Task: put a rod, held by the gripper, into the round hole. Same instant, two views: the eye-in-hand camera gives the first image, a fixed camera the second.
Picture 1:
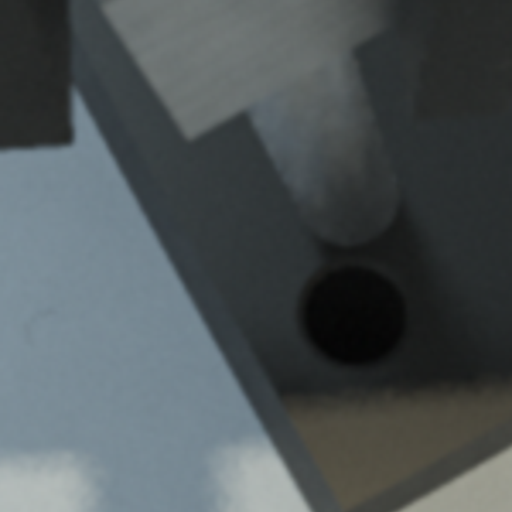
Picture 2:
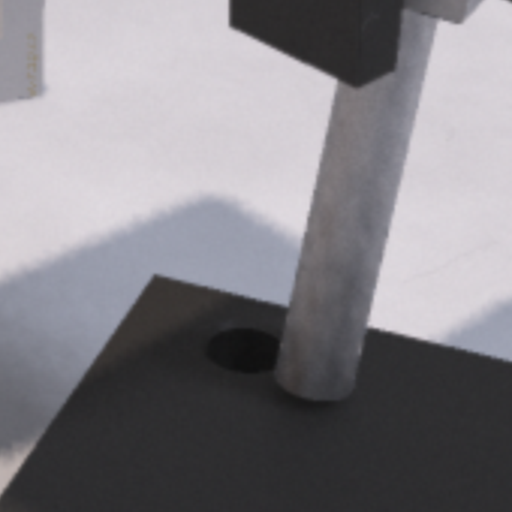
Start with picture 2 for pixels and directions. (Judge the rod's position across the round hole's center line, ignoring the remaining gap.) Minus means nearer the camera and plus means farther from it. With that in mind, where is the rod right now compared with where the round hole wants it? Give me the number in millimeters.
-8.9 mm
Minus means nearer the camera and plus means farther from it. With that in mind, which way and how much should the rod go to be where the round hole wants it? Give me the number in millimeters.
+8.9 mm
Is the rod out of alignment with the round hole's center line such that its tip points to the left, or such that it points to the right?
Left
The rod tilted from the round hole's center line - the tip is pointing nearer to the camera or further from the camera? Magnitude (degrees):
9° nearer
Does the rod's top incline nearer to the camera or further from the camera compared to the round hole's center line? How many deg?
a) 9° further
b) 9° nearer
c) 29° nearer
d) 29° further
a
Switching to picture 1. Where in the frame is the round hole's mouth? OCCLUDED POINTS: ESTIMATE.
[355, 313]
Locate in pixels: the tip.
[349, 197]
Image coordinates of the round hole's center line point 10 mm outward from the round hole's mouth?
[360, 288]
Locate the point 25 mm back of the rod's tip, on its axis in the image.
[315, 120]
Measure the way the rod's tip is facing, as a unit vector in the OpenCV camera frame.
[0.18, 0.43, 0.88]
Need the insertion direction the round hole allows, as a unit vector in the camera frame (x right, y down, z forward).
[0.00, 0.46, 0.89]
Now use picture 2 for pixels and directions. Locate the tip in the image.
[313, 381]
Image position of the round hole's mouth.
[246, 345]
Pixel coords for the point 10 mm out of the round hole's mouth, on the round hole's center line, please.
[251, 289]
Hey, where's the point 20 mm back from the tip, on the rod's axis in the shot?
[341, 255]
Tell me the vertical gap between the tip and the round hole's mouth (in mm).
1.2
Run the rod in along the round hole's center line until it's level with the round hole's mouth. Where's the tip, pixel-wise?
[312, 388]
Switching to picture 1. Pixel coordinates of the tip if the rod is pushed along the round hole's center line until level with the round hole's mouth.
[348, 201]
